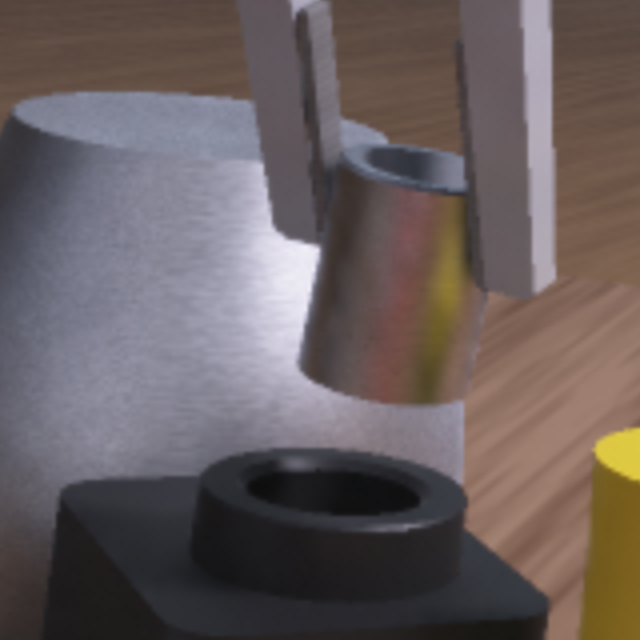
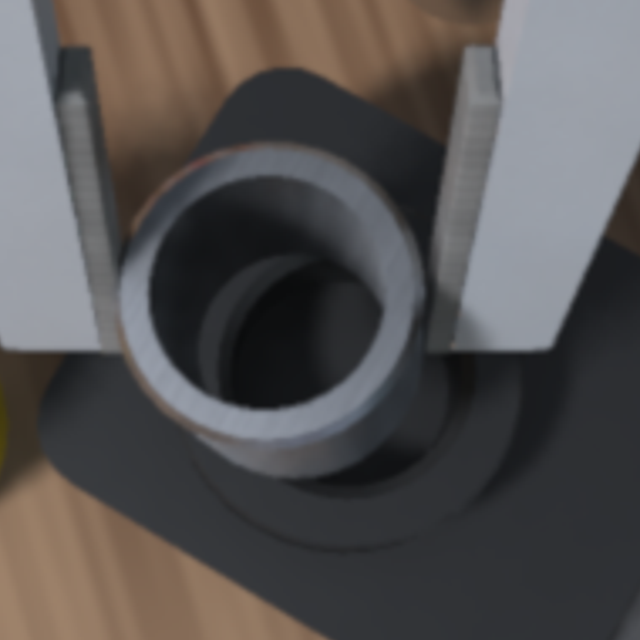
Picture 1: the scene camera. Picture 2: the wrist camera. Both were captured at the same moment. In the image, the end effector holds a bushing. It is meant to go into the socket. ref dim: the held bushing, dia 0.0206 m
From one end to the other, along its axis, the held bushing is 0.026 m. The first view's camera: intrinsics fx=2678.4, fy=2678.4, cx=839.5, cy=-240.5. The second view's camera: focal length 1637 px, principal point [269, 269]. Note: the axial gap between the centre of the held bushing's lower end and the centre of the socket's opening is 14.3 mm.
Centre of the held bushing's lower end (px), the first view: [383, 375]
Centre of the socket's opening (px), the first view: [334, 485]
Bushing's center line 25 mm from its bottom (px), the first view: [424, 171]
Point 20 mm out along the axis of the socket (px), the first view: [355, 320]
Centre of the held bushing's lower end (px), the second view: [295, 349]
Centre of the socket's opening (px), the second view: [346, 368]
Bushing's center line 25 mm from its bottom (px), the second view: [267, 293]
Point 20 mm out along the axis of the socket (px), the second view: [358, 333]
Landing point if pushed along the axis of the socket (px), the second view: [292, 373]
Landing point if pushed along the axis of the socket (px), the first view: [368, 494]

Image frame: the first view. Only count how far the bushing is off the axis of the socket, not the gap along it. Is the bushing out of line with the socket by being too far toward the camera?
Yes

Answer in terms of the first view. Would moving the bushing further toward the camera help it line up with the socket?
No

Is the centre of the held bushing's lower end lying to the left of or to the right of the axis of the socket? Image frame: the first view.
Right

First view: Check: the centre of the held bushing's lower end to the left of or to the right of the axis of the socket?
Right

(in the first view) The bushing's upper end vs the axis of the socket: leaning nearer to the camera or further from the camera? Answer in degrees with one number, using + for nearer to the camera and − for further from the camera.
3

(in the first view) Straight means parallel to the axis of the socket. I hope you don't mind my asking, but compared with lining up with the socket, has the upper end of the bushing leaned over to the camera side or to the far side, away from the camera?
Camera side

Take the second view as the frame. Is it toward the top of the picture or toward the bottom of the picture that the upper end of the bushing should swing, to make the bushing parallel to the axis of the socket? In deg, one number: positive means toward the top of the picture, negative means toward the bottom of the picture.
0
